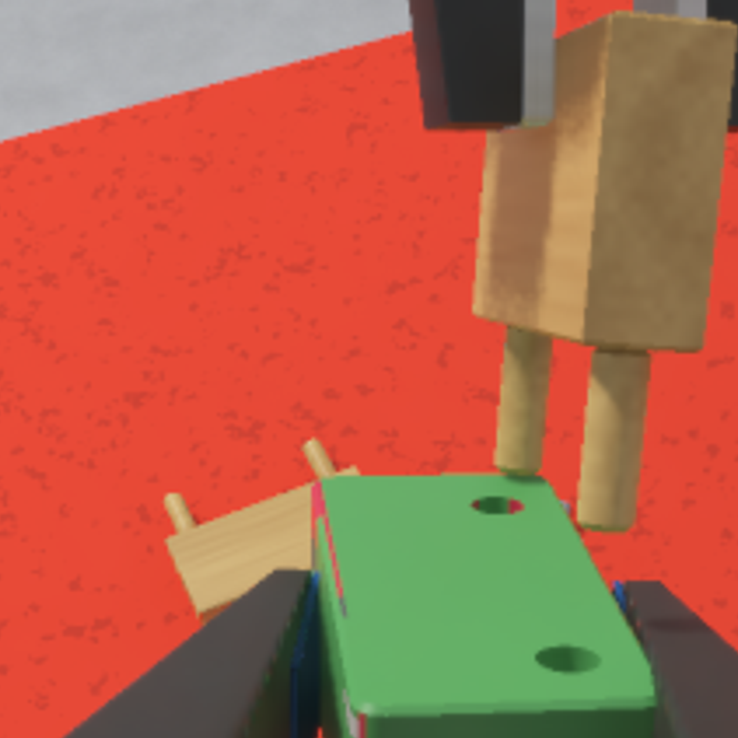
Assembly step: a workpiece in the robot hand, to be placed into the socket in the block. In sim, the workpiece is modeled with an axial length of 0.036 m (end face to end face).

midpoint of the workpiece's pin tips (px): (556, 498)
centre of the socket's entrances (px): (529, 574)
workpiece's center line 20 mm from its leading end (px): (578, 256)
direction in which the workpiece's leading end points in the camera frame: [-0.08, 0.97, 0.23]
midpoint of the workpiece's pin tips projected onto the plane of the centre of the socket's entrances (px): (554, 538)

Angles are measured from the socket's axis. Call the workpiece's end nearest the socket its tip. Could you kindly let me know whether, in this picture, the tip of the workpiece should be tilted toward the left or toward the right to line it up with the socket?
The tip should be tilted toward the right.

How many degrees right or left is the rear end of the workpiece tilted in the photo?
2.2° right.

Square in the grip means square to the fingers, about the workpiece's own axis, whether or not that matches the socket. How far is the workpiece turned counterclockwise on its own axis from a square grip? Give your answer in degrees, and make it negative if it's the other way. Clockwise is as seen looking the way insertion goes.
0.1

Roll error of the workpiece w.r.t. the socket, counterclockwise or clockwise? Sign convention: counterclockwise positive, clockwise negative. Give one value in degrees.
1.3

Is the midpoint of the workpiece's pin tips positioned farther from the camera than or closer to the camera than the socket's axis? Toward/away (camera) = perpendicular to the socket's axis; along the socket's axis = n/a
farther

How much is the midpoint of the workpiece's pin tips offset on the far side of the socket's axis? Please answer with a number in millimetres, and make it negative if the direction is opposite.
9

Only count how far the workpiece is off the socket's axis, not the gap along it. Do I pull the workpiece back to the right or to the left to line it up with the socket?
left

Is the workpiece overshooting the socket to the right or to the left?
right

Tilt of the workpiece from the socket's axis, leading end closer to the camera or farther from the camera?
closer
